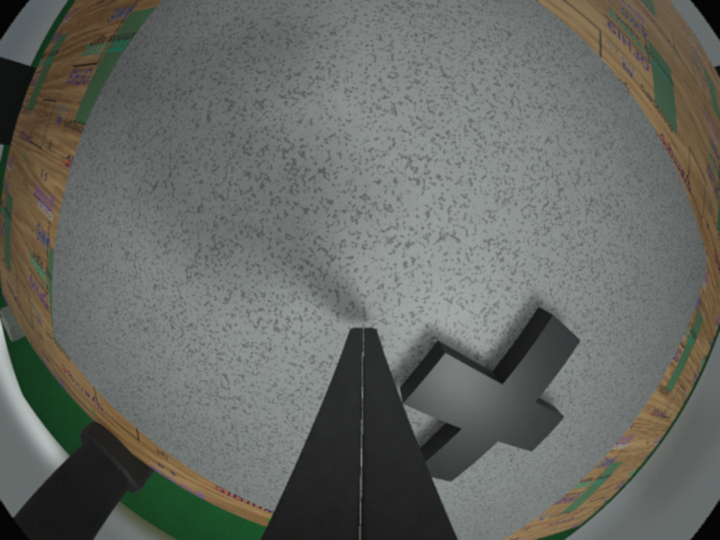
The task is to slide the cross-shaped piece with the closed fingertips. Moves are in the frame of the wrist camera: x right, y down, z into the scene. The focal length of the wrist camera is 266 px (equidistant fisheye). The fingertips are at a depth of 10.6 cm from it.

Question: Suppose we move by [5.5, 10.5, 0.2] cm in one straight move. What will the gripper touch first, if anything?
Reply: The cross-shaped piece

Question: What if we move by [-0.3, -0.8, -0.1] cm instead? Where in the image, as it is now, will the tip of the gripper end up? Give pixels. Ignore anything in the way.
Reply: [355, 313]
